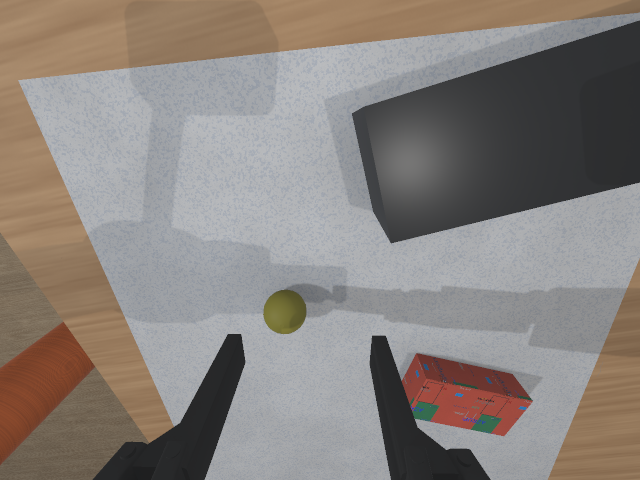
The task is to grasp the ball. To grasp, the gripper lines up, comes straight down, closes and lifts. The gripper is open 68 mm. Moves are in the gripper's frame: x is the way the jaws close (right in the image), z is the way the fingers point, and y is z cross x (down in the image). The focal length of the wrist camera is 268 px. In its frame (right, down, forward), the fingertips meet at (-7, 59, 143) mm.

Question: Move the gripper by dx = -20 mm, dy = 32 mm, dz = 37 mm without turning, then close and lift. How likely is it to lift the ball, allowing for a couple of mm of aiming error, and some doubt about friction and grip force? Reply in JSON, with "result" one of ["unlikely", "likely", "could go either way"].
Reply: {"result": "unlikely"}
